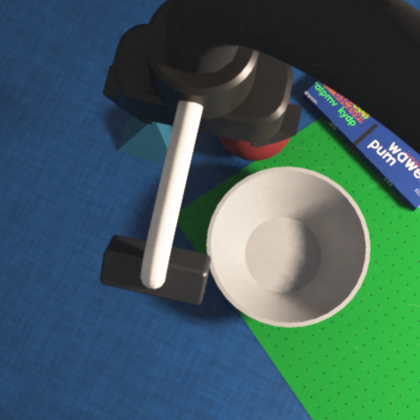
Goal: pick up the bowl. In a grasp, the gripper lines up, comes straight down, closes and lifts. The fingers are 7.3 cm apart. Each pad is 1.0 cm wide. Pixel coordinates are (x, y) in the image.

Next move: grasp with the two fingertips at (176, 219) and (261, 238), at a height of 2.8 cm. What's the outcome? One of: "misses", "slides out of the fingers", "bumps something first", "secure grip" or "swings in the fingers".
swings in the fingers
